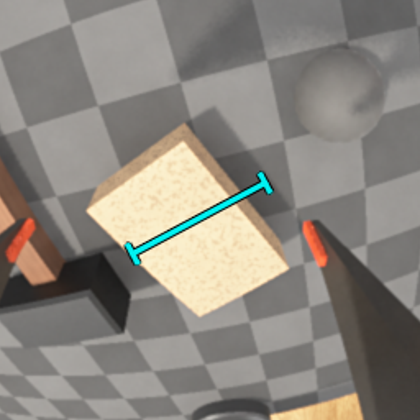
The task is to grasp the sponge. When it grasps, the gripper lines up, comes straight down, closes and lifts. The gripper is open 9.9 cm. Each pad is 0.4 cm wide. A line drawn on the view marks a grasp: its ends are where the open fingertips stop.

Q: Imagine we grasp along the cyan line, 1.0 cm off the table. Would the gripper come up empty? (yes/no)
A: no
